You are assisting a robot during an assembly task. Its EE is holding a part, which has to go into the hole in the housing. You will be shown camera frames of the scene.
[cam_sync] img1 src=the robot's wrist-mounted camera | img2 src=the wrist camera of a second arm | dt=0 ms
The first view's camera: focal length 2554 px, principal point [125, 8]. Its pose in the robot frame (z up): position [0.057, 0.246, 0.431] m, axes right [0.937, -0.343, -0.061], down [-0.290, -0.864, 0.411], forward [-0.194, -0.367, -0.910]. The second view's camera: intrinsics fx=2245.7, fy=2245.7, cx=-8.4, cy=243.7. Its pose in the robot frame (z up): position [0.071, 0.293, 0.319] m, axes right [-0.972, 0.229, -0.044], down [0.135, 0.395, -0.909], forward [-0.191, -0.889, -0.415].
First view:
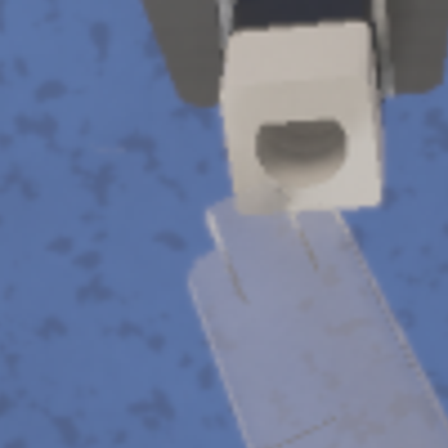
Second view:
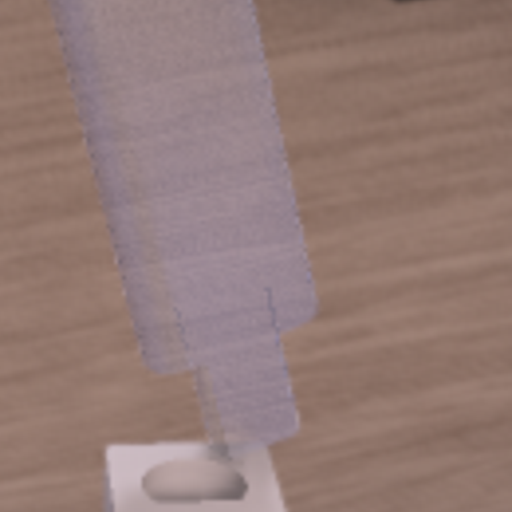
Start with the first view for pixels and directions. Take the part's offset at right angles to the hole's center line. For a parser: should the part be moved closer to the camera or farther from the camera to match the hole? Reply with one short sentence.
It should be moved closer to the camera.

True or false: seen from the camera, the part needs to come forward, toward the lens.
True

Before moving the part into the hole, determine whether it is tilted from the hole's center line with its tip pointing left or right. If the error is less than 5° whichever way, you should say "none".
left

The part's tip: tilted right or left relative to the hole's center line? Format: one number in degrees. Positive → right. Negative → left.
-13.4

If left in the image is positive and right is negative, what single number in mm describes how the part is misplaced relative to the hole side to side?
+4.2 mm

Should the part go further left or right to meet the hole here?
right

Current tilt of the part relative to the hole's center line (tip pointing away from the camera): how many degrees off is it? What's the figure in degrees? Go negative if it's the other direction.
+6.3

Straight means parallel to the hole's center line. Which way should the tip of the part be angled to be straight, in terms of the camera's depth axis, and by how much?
Toward the camera, 6.3°

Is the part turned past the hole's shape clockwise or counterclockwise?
counterclockwise

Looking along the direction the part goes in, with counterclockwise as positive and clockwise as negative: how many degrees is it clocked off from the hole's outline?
16.3°
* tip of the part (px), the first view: [247, 211]
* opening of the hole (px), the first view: [301, 146]
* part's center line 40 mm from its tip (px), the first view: [343, 427]
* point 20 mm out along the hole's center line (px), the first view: [291, 260]
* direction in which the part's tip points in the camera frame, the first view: [-0.14, -0.34, 0.93]
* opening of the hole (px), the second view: [194, 484]
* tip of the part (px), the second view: [254, 435]
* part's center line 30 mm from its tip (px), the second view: [176, 109]
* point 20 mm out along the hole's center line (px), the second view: [203, 254]
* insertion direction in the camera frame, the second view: [0.00, 0.91, 0.41]
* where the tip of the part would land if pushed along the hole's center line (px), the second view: [253, 449]
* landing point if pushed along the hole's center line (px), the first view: [248, 204]

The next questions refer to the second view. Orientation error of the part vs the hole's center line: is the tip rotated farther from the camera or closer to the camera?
farther
